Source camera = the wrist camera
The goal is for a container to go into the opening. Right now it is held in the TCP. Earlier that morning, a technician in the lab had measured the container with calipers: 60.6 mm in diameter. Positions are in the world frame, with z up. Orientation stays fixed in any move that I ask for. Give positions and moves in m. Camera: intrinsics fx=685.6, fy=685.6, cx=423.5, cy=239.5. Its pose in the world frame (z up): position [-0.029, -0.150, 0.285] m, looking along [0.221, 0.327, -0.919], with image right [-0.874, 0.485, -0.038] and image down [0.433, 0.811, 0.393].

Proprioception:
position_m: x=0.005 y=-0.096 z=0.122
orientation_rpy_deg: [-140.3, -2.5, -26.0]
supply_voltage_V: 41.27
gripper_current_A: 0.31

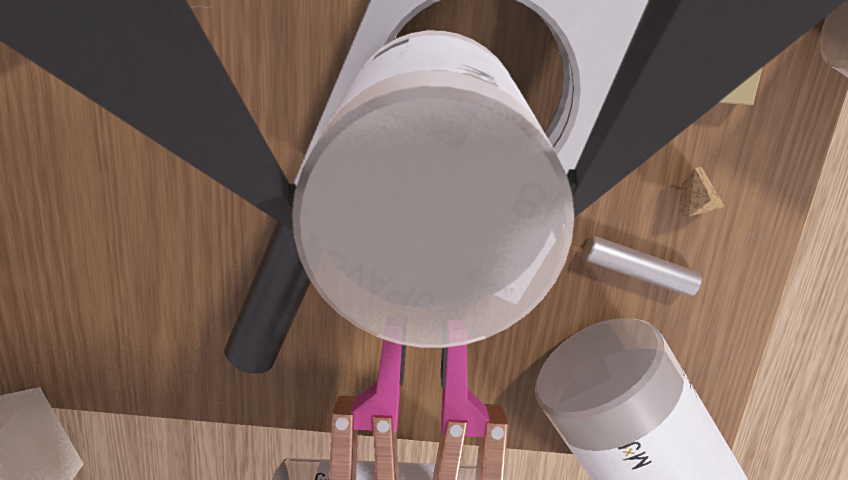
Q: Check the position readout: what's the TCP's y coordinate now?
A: -0.096
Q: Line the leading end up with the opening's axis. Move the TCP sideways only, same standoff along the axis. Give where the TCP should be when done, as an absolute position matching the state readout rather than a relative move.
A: x=-0.012 y=-0.095 z=0.122
